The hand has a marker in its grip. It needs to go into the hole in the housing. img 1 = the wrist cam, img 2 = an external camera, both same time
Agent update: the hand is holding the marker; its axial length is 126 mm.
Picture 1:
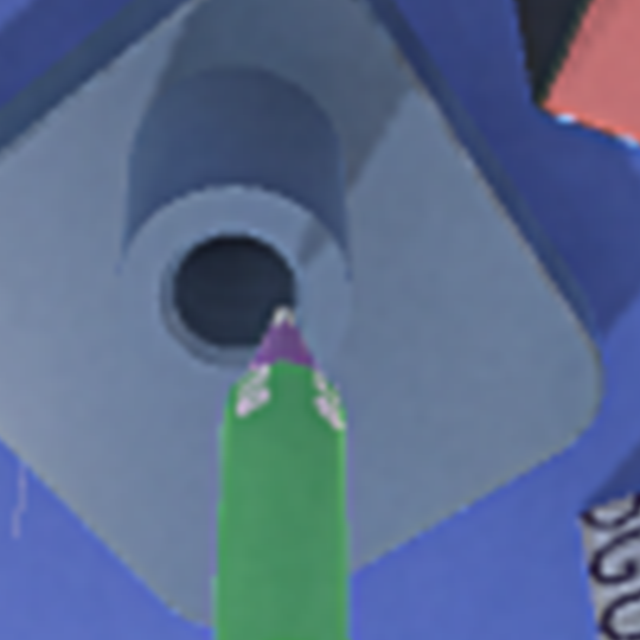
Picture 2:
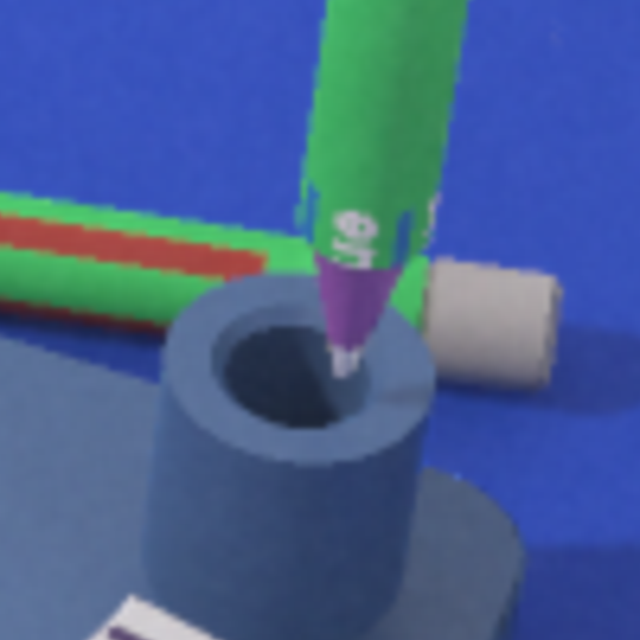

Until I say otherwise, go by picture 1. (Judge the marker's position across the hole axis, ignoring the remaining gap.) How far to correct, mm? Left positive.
4.9 mm
